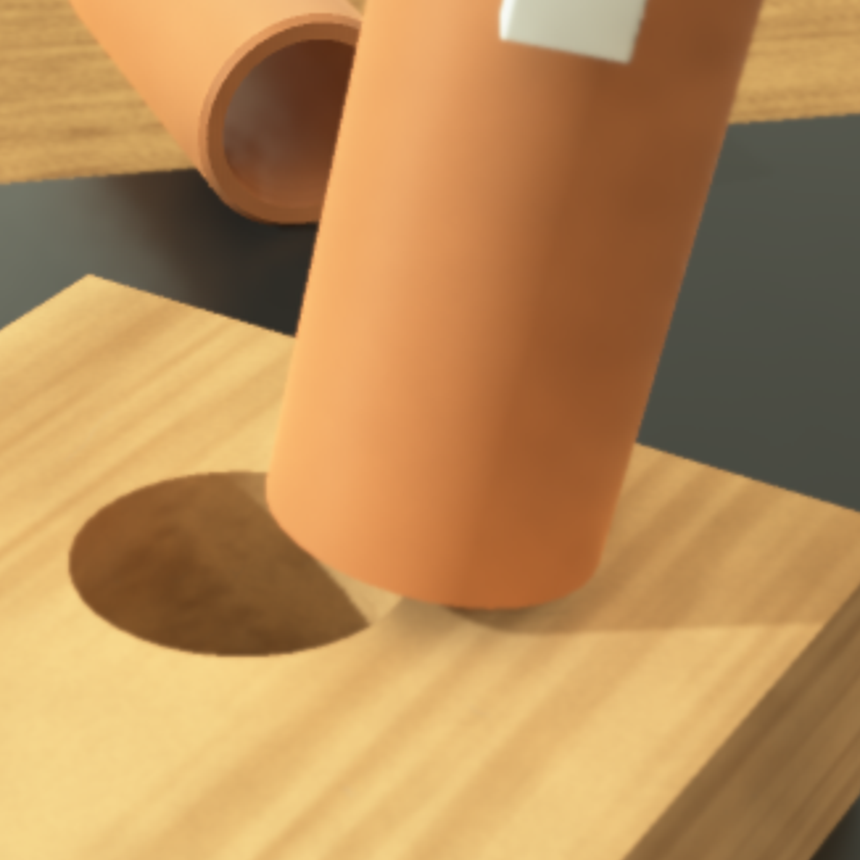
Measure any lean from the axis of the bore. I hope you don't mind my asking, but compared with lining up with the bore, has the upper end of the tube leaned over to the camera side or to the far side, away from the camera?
Far side

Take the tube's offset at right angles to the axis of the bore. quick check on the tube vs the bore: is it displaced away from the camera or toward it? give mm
away from the camera, 3.9 mm

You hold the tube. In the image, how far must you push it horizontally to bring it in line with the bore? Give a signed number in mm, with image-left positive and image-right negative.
+17.2 mm

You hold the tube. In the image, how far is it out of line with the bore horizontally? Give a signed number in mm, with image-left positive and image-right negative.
-17.2 mm

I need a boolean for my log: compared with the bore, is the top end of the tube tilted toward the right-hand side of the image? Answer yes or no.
yes

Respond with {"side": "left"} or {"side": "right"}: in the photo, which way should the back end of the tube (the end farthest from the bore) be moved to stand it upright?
{"side": "left"}
